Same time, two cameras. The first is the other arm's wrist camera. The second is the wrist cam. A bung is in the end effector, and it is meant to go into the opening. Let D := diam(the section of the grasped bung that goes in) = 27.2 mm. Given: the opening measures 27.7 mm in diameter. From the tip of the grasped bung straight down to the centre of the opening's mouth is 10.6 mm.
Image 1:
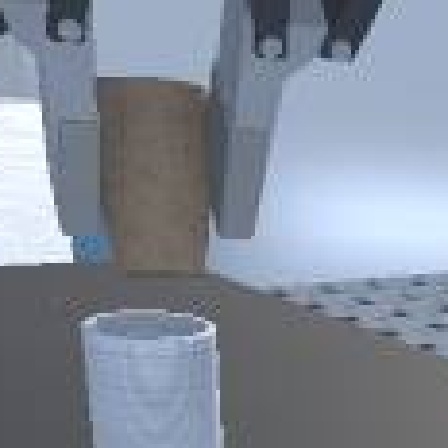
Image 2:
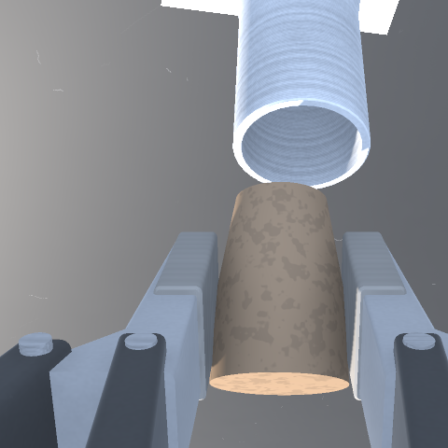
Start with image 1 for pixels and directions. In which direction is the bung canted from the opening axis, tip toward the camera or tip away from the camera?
toward
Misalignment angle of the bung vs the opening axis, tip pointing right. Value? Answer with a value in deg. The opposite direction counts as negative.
1
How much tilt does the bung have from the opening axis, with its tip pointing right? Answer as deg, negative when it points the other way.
1
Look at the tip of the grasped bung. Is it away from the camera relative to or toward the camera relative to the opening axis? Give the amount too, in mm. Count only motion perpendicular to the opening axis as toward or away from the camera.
6.4 mm away
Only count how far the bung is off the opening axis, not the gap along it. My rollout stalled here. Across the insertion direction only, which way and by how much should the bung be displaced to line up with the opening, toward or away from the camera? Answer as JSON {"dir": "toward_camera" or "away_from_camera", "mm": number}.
{"dir": "toward_camera", "mm": 6.4}
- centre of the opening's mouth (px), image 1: [149, 324]
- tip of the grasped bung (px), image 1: [162, 274]
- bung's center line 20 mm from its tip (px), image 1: [154, 186]
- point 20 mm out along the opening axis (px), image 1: [142, 238]
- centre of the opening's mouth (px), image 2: [301, 148]
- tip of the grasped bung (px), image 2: [281, 201]
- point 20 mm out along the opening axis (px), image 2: [303, 219]
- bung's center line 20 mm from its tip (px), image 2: [280, 285]
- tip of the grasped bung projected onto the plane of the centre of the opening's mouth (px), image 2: [281, 165]
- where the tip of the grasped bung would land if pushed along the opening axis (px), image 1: [165, 319]
